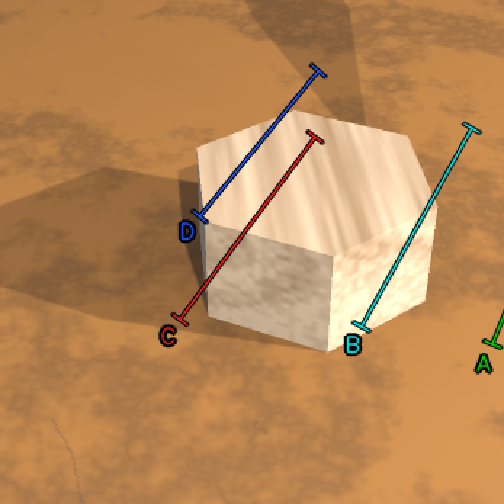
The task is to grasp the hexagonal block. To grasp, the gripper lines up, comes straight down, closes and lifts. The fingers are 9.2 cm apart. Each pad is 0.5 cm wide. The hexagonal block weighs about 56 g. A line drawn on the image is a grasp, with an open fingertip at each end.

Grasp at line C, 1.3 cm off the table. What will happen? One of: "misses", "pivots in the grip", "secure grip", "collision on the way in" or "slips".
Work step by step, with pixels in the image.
Open fingertips: (179, 319) and (315, 137)
Way in: clear.
The fingers overlap it by 1.8 cm from their tips.
Width at the pads: 5.8 cm
Once gripped, the pads press on it head-on.
Weight: about 56 g
Center of mass: (310, 223), 1.6 cm horizontally from the middle of where it's gripped
The pads can hold that.
Answer: secure grip
